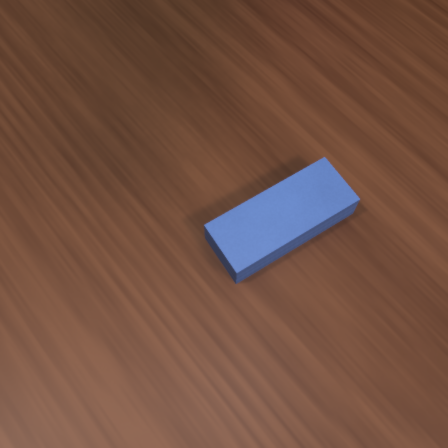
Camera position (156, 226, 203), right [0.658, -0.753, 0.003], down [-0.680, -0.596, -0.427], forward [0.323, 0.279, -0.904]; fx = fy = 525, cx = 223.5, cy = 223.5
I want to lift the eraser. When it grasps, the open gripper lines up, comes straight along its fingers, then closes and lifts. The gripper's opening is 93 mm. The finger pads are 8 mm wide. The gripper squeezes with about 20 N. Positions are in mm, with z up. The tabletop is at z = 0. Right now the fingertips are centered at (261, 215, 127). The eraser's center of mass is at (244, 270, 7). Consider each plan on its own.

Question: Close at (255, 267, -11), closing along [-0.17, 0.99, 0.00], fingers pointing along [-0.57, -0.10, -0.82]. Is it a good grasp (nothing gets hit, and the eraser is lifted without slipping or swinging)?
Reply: No

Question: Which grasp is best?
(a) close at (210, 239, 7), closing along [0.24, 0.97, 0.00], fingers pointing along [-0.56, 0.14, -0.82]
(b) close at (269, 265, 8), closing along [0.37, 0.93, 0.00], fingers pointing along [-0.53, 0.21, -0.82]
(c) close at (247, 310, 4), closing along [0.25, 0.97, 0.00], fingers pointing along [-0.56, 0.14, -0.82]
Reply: (b)
